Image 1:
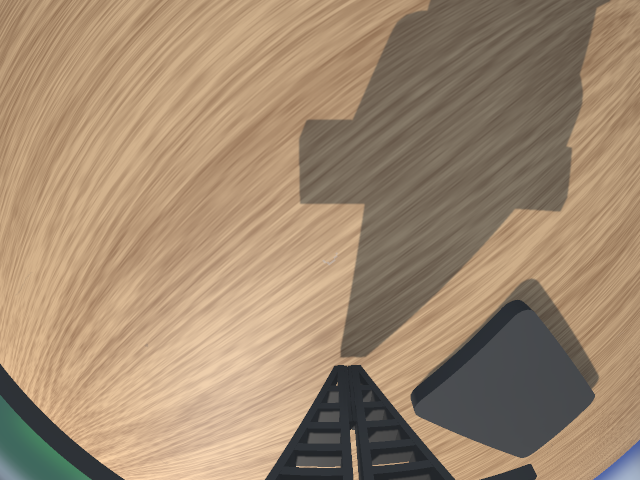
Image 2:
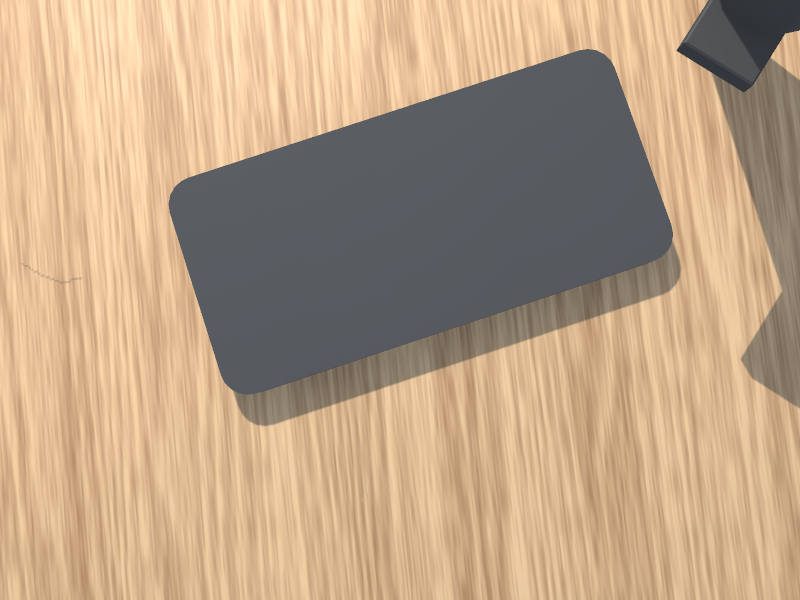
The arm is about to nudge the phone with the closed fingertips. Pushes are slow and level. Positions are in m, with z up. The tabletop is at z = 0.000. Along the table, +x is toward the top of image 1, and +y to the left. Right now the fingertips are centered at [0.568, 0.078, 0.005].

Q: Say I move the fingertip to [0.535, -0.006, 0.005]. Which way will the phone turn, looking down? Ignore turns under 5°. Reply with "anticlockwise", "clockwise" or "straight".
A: straight

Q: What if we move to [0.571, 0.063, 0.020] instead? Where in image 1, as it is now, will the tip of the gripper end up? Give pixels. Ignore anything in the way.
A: [387, 388]
